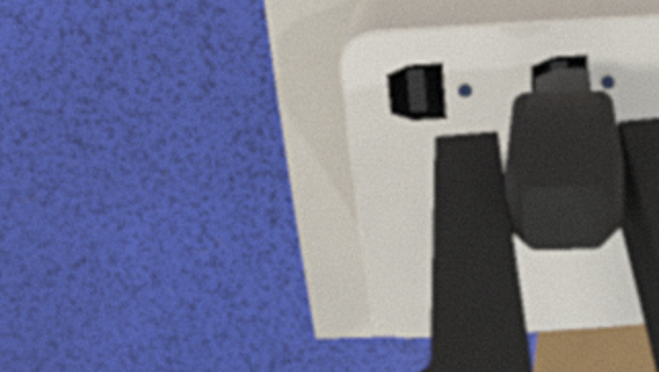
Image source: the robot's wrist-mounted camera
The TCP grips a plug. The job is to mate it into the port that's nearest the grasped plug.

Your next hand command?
Tilt the plug's tail end 4.0° to the right and 5.5° away from the viewer, pivoting on its leading end. Move the plug 1 mm away from the viewer. Then push it straight in.
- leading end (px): (562, 96)
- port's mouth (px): (559, 84)
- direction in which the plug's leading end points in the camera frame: [0.10, -0.32, 0.94]
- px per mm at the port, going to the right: 7.1
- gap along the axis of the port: 6 mm
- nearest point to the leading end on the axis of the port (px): (563, 101)
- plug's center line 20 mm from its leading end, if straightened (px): (578, 167)
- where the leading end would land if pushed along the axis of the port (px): (558, 79)
